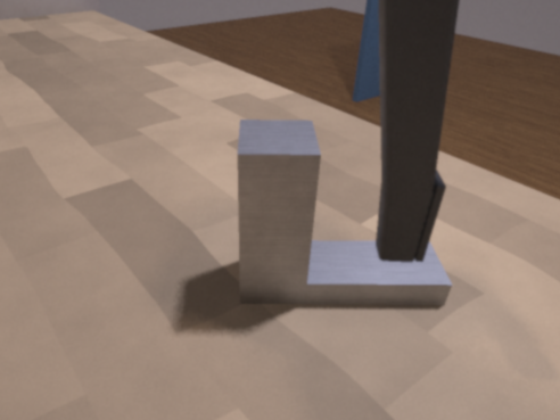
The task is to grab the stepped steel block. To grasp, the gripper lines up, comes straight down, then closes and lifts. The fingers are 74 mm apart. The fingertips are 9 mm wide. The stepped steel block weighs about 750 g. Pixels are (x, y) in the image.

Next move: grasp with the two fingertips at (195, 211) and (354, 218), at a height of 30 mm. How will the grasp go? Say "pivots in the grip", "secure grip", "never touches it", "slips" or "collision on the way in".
secure grip
